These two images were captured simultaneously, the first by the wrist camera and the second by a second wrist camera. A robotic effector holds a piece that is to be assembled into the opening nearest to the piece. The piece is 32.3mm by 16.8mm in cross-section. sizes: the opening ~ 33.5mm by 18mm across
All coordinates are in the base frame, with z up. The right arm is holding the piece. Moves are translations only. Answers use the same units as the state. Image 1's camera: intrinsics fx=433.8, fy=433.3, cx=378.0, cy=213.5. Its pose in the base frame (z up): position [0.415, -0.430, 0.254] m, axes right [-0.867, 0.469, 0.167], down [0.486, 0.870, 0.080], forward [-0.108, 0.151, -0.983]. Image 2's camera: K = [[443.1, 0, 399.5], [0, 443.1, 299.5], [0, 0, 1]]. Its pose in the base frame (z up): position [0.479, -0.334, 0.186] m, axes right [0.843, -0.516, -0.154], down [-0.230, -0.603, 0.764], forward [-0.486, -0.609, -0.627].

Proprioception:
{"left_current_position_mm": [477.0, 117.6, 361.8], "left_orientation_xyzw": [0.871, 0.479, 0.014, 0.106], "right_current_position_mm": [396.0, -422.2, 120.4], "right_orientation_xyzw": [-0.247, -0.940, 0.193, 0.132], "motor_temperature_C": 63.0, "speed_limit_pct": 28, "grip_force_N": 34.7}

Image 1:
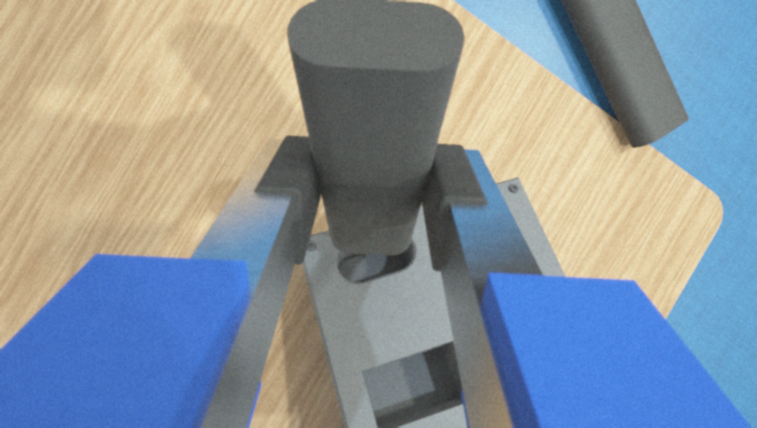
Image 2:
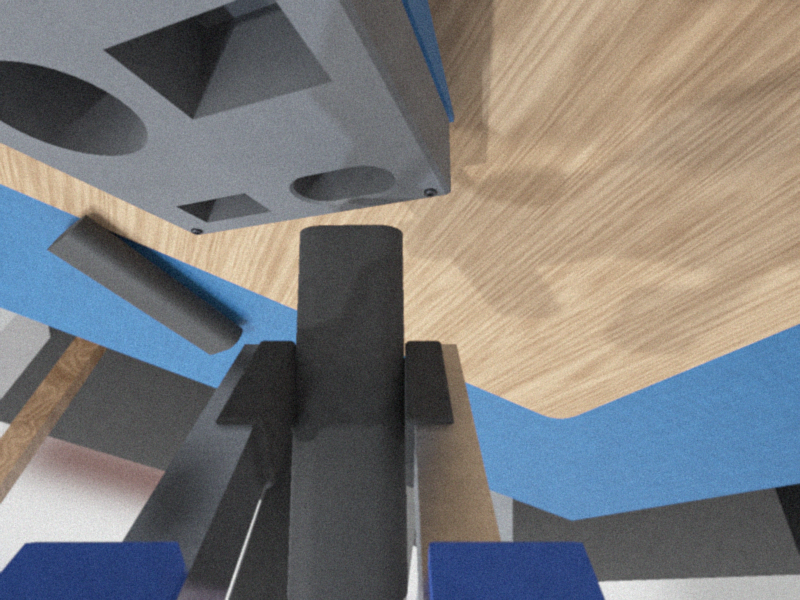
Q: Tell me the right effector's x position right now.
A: 396.0 mm
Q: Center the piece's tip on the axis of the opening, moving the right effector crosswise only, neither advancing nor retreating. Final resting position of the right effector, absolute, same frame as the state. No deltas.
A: [396.4, -417.6, 122.7]
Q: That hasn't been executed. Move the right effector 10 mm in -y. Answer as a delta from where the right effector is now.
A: [0.0, -10.0, 0.0]
